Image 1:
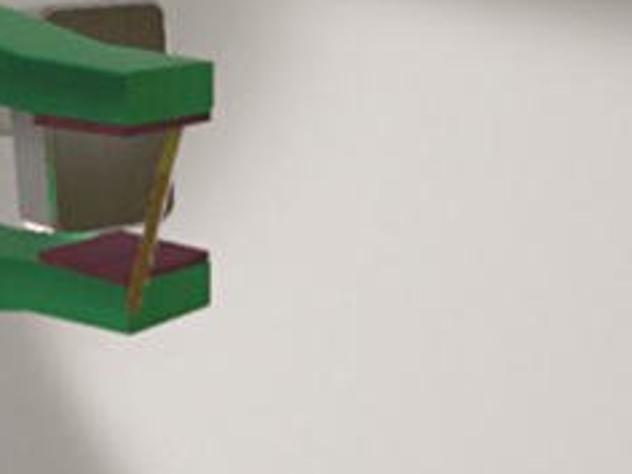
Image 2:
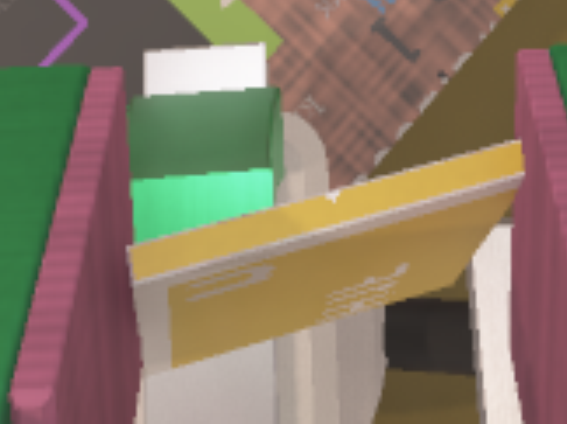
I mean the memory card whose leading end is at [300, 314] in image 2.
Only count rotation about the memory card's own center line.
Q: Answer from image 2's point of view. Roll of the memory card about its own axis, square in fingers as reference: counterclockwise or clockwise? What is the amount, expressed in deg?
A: 13° counterclockwise

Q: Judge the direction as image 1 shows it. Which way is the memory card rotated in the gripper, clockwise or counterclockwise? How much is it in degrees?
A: 13° clockwise

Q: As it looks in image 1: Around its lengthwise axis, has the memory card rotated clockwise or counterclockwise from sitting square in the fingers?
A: clockwise

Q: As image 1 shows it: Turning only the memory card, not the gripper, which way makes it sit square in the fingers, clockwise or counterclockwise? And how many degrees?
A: 13° counterclockwise
